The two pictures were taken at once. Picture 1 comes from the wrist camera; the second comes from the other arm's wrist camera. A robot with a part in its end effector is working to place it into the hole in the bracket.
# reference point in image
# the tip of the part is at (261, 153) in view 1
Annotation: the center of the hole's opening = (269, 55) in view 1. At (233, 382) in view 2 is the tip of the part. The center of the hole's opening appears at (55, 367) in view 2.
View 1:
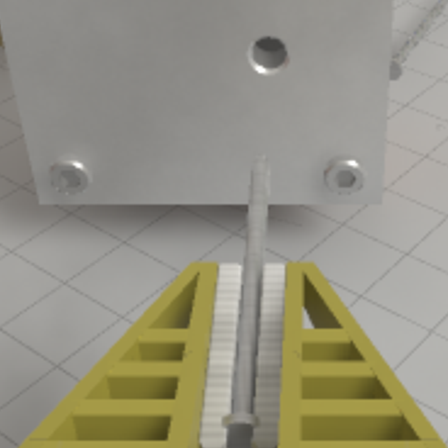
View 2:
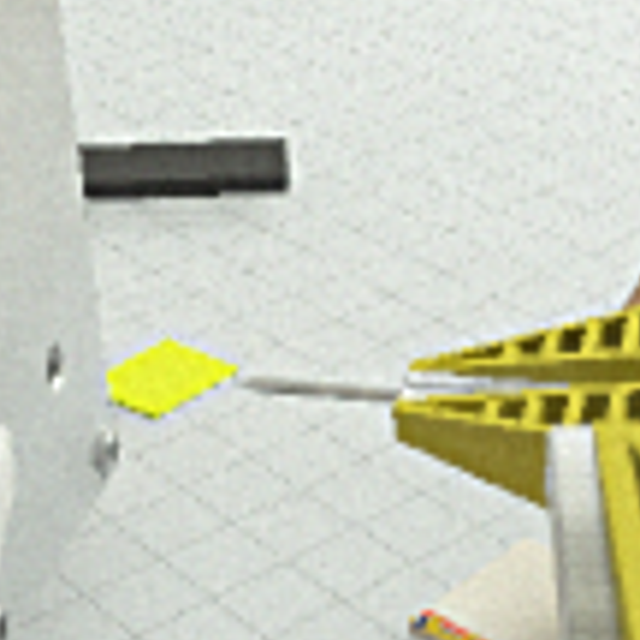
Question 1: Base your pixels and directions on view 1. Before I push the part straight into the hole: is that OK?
Yes. It's lined up and straight, so slide it straight in.
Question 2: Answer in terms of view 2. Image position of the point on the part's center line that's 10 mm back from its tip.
(314, 389)
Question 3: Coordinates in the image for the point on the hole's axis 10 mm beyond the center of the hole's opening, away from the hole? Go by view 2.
(133, 374)
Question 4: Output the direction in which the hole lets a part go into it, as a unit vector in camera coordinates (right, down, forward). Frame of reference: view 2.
[-0.98, -0.08, 0.19]
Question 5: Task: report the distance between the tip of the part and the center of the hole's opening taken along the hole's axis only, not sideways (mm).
22.4
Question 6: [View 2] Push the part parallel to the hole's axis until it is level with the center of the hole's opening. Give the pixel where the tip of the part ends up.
(55, 367)
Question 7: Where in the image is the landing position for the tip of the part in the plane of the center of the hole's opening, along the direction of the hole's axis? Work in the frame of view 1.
(269, 55)
